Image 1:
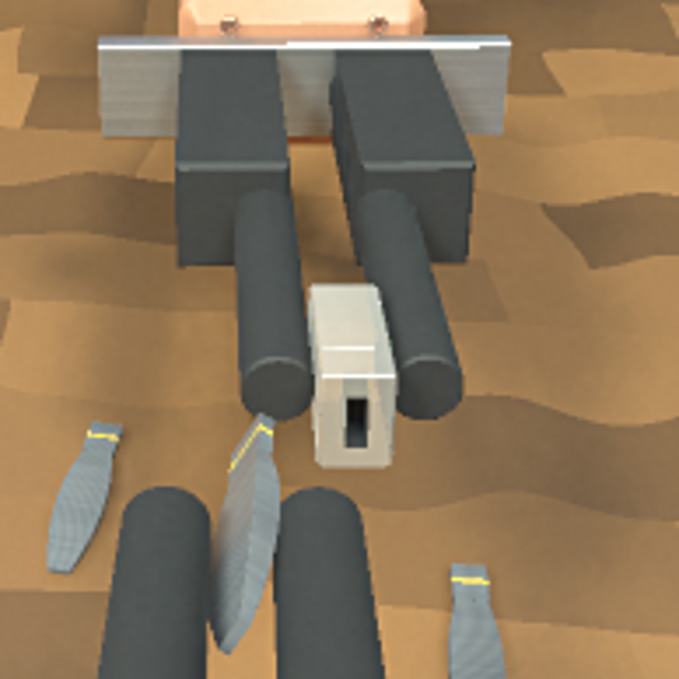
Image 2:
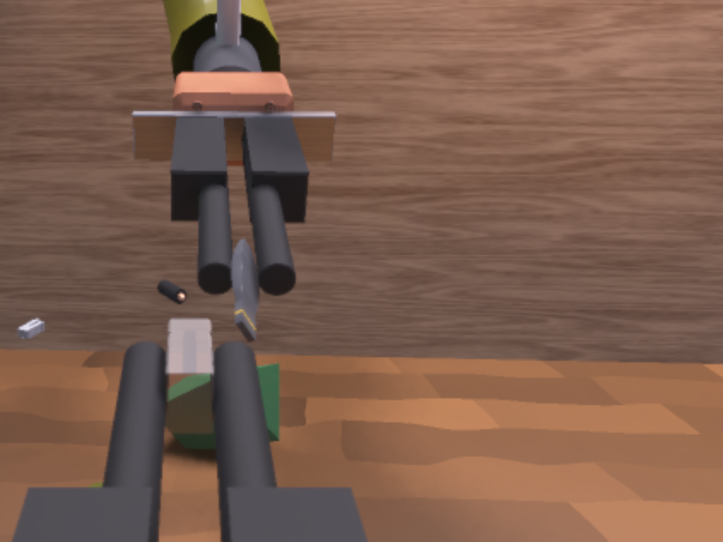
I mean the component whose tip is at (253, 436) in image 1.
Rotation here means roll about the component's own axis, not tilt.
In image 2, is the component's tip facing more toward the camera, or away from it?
Toward
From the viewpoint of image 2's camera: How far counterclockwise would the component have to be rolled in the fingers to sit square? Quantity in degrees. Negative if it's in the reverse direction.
-31
